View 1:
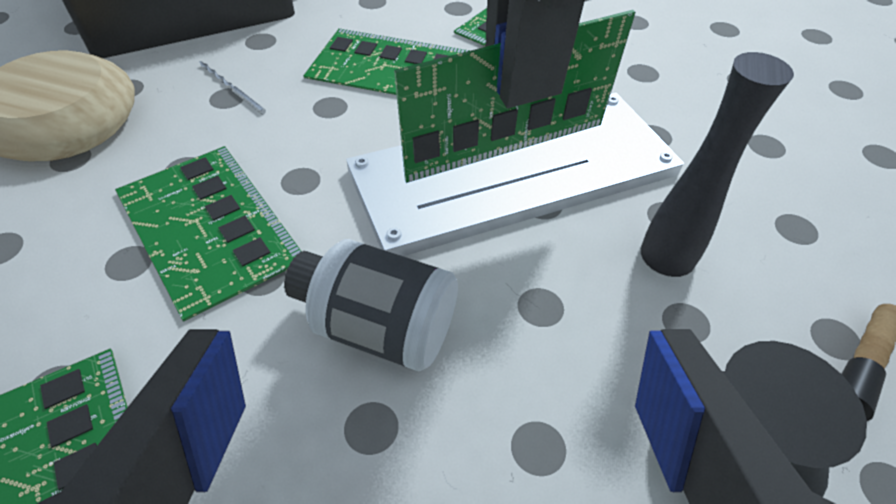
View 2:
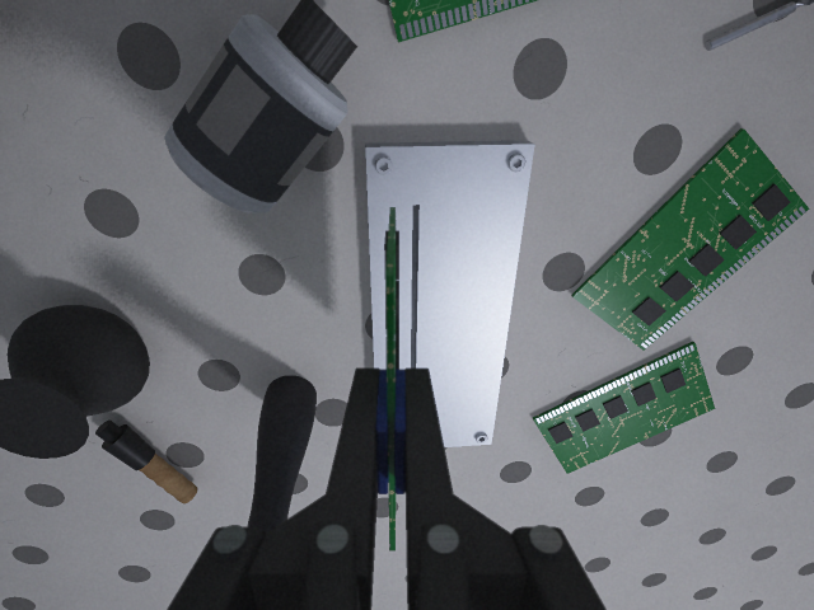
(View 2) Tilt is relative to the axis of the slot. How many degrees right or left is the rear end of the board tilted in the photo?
4° left.

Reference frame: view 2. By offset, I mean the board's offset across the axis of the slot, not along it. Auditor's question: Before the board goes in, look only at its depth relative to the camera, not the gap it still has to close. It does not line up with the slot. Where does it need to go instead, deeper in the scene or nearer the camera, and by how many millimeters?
Deeper in the scene, 9.1 mm

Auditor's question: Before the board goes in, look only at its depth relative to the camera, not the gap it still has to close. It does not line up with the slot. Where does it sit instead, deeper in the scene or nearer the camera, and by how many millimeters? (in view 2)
Nearer the camera, 9.1 mm

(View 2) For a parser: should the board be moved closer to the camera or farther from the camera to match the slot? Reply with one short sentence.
It should be moved farther from the camera.

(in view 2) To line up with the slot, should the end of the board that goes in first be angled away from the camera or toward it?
toward

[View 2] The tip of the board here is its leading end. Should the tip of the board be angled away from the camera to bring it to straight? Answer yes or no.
no

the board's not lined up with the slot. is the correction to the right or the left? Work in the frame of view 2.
to the right
